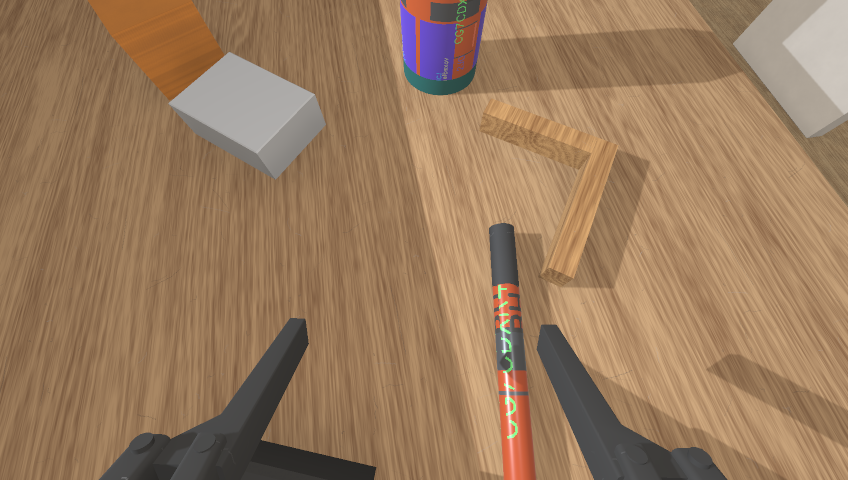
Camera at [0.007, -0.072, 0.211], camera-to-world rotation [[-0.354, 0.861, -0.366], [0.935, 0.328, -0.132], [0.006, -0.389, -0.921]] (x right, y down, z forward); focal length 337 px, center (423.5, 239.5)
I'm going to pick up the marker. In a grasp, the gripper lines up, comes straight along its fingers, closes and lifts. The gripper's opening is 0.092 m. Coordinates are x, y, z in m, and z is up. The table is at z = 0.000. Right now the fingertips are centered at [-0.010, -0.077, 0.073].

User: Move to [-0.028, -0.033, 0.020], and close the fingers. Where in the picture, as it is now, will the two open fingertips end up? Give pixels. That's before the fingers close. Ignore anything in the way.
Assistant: [426, 342] and [595, 346]

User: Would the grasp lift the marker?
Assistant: No
